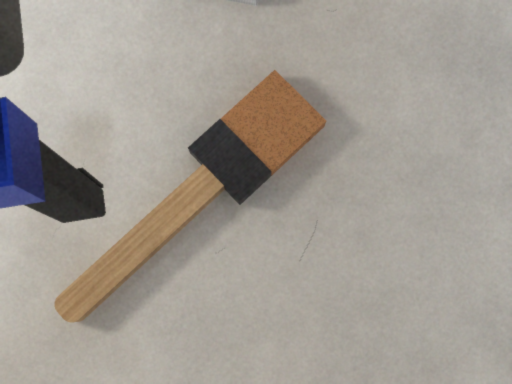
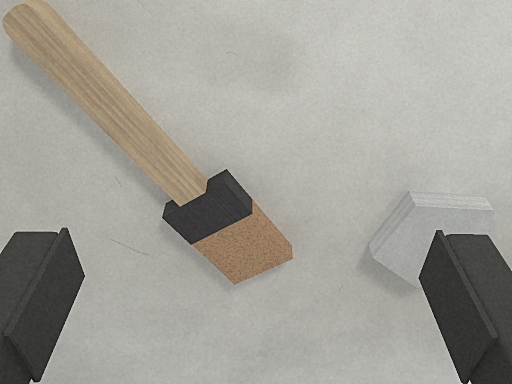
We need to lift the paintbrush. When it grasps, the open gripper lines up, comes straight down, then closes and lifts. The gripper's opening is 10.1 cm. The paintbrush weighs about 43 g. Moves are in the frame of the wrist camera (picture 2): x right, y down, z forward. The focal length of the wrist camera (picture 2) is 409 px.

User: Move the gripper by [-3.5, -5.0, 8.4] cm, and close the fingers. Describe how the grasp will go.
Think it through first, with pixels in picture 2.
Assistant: Open fingertips: [80, 126] and [284, 128]
Their height above the table: 0.8 cm
Way in: clear.
The fingers overlap it by 0.4 cm from their tips.
Width at the pads: 2.4 cm
Once gripped, the pads press on it head-on.
Weight: about 43 g
Center of mass: [189, 188], 4.7 cm horizontally from the middle of where it's gripped
The pads can hold that.
Answer: It's held firmly, and lifts cleanly.

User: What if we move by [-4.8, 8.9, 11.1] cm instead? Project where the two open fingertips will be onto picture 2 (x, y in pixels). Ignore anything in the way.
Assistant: [78, 382] and [258, 382]

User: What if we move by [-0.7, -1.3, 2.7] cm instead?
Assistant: [91, 203] and [374, 205]

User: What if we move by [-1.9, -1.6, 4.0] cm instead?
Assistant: [72, 196] and [333, 197]

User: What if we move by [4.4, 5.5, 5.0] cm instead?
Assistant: [237, 368] and [482, 369]

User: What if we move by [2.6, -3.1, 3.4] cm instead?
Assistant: [186, 155] and [456, 157]

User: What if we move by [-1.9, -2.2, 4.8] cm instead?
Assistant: [83, 180] and [331, 182]

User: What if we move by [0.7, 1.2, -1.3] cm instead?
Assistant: [82, 308] and [476, 310]
